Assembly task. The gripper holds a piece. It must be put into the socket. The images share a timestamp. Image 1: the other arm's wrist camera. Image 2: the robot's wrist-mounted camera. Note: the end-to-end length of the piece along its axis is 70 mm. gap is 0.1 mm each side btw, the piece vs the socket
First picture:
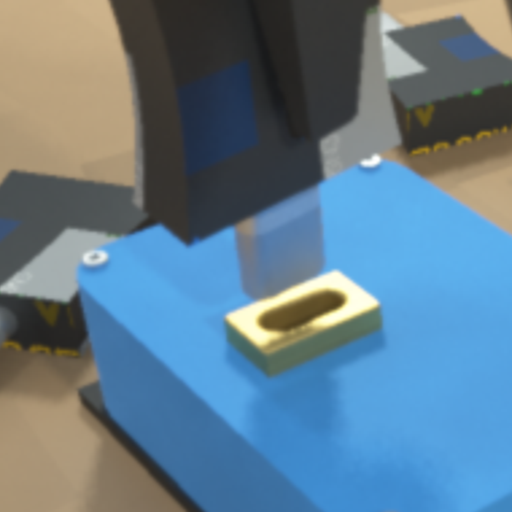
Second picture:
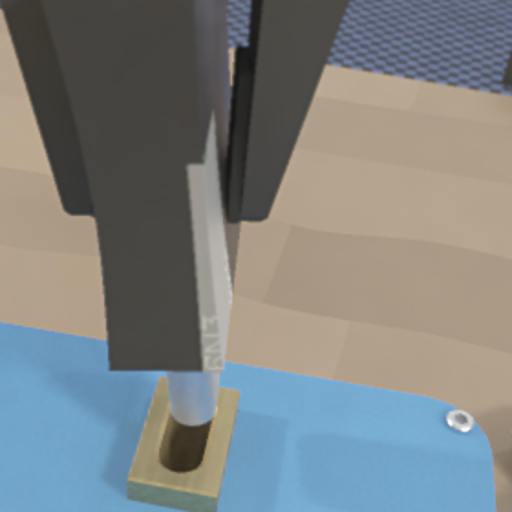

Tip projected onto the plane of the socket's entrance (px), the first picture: (289, 312)
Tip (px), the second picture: (196, 392)
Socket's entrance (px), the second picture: (186, 431)
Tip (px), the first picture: (284, 277)
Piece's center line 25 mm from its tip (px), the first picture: (272, 162)

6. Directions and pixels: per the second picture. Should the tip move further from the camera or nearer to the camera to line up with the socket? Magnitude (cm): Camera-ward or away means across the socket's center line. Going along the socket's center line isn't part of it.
0.21 cm nearer

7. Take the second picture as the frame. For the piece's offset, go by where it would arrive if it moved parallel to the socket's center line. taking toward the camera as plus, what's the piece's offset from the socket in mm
-2.1 mm
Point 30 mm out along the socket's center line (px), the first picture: (284, 161)
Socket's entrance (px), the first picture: (302, 309)

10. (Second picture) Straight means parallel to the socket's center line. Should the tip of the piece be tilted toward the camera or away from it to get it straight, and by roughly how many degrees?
Away from the camera, 4°

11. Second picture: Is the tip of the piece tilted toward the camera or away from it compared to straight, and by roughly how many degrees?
Toward the camera, 4°
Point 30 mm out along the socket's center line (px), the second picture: (195, 293)
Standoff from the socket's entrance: 0.73 cm

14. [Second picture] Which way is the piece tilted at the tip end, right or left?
Right

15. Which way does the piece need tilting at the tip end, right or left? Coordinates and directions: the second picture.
Left

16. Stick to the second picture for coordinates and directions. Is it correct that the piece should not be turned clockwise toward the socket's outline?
No

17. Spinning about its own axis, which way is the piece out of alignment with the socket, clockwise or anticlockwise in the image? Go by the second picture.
It's out anticlockwise.
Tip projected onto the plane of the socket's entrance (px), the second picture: (194, 422)

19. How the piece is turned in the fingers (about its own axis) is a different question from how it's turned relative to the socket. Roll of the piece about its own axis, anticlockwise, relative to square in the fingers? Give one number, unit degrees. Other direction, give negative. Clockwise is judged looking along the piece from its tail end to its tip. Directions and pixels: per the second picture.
-7

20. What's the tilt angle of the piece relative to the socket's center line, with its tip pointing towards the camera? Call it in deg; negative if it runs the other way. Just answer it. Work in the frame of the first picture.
-9
